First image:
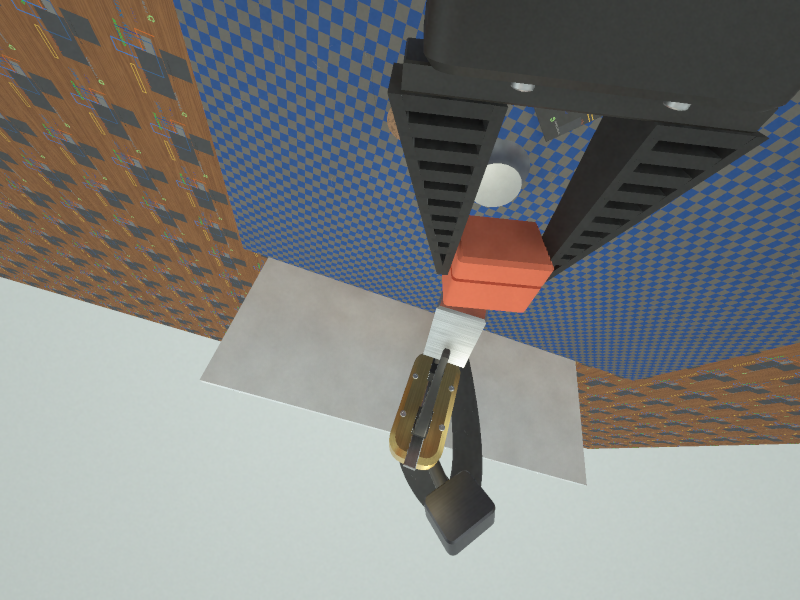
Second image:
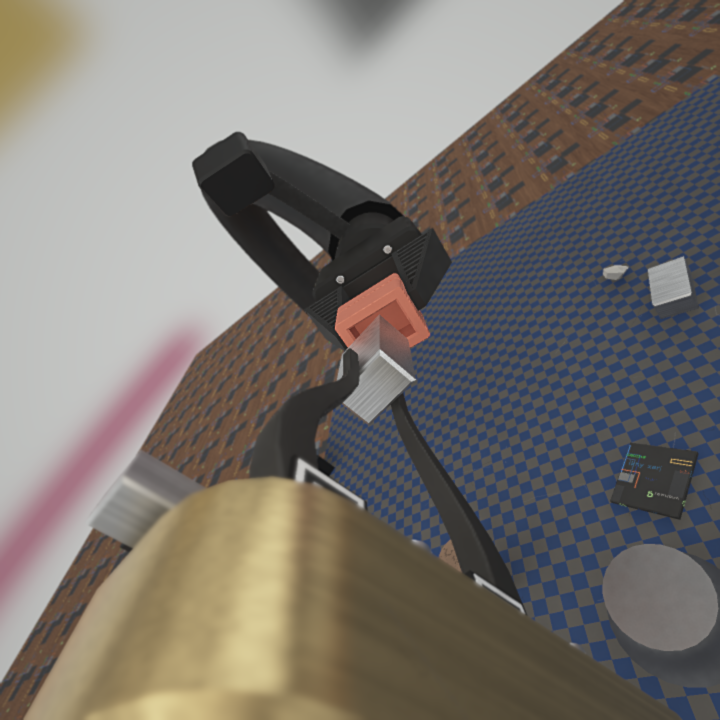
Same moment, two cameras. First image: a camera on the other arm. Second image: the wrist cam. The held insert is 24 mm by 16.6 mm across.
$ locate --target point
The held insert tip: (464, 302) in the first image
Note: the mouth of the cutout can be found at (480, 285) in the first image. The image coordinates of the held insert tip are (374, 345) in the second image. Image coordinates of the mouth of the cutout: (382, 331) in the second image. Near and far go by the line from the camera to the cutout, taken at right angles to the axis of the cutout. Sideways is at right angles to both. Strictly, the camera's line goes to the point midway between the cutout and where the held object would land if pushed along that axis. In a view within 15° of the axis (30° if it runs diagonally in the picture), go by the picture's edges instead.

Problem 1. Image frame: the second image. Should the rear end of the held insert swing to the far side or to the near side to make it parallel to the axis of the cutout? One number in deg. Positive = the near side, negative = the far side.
-3
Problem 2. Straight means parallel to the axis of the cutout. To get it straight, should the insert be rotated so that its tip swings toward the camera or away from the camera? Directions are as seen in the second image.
Toward the camera
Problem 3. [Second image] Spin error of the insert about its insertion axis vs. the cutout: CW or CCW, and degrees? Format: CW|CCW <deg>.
CCW 16
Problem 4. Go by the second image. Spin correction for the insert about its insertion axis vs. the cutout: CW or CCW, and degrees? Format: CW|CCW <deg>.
CW 16
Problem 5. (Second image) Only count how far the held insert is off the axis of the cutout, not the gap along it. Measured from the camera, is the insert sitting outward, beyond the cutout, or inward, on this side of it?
Outward
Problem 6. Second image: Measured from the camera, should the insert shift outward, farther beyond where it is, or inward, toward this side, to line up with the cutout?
Inward
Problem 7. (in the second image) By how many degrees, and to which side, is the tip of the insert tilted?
2° to the right
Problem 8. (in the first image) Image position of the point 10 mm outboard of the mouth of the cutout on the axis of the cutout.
(474, 298)
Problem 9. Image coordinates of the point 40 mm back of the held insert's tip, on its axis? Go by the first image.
(447, 346)
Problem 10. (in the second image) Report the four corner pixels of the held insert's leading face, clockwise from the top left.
(379, 317), (404, 338), (370, 372), (346, 352)
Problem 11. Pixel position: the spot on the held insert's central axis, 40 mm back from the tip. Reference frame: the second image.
(374, 385)
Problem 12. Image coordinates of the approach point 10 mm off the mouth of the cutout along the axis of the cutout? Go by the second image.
(383, 339)
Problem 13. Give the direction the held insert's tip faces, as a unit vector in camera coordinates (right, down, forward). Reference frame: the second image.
[0.04, -0.37, 0.93]
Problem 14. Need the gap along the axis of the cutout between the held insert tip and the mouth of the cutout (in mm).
12.6 mm
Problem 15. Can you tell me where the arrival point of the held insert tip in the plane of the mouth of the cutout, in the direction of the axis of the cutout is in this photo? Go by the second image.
(374, 335)
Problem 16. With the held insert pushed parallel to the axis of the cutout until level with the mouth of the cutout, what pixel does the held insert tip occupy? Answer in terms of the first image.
(471, 285)
